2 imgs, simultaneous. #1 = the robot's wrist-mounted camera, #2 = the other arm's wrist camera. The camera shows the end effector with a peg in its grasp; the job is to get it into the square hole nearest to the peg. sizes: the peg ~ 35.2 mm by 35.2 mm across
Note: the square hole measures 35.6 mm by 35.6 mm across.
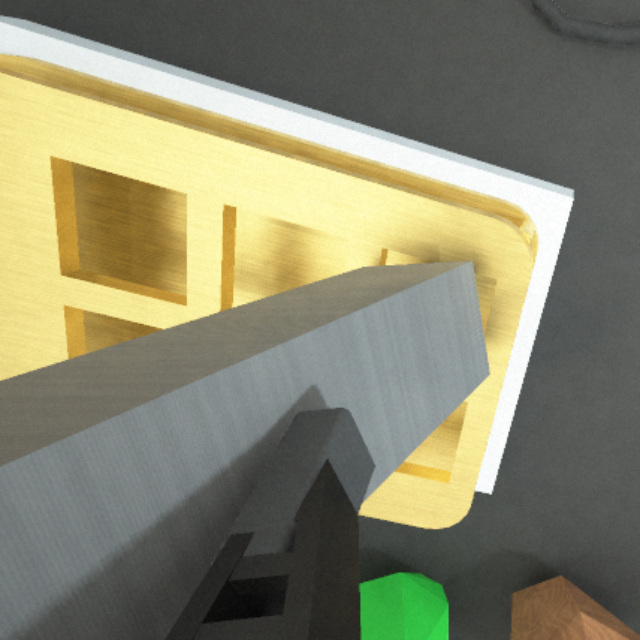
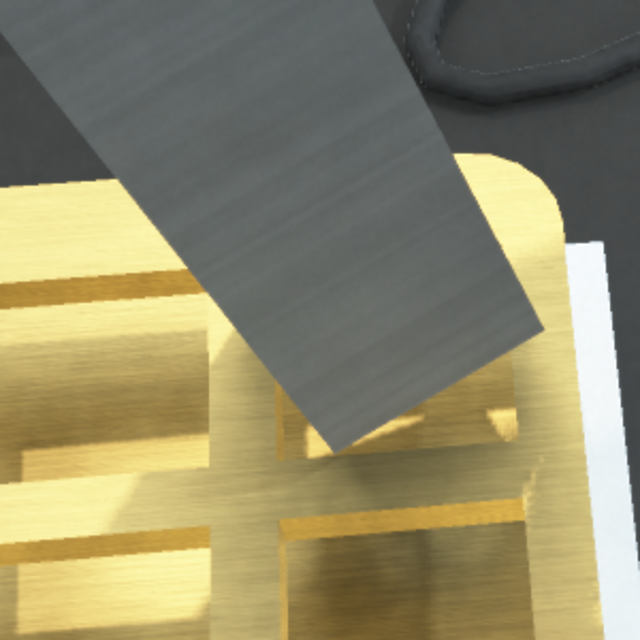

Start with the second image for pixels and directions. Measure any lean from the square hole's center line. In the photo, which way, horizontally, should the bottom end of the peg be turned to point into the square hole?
Left
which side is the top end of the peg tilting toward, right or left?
left
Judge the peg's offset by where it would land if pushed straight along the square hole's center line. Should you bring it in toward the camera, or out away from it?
In toward the camera
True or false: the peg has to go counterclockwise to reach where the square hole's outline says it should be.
False.
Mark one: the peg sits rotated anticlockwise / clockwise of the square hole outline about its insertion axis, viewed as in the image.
anticlockwise
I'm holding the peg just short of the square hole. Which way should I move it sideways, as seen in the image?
Left.
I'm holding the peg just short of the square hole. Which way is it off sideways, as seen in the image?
Right.
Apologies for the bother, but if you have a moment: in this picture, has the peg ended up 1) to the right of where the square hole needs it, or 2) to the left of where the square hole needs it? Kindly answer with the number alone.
1
